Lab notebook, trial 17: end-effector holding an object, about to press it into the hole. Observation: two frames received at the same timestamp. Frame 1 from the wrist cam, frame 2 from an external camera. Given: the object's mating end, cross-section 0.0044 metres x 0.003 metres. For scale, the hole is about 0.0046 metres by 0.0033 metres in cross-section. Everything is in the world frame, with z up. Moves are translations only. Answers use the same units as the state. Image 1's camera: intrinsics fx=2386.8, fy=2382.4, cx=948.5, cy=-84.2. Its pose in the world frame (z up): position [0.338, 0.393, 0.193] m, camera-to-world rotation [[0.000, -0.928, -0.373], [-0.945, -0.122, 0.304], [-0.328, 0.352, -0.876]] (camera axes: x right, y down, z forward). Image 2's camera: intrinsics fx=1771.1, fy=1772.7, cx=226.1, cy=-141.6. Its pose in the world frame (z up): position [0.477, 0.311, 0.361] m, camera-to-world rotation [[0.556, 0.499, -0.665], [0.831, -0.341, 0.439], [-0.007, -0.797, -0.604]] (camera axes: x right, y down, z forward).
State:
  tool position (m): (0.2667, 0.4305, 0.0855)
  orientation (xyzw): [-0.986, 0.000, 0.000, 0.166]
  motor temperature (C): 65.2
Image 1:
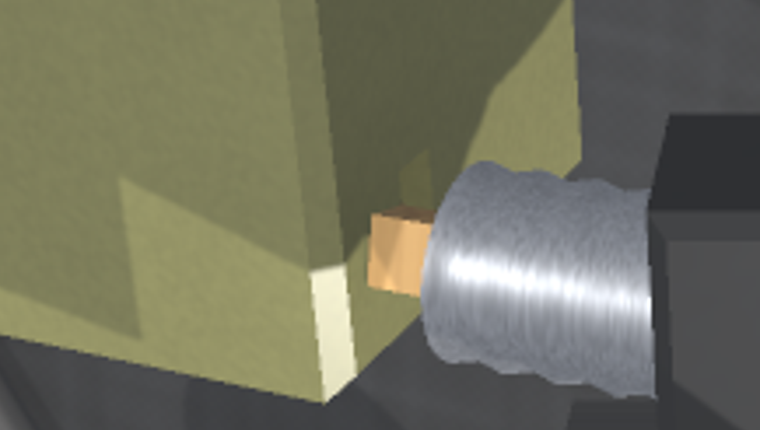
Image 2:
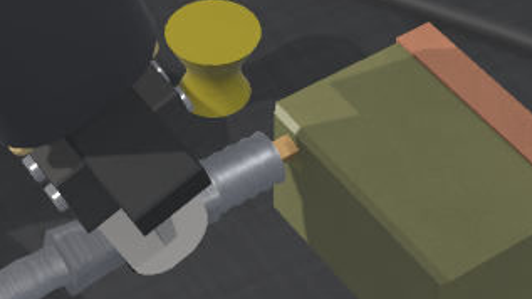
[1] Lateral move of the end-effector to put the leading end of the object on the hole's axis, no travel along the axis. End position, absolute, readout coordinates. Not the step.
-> (0.2679, 0.4305, 0.0812)
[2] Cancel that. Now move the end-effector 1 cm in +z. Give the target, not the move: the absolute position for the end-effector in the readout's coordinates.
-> (0.2667, 0.4305, 0.0955)
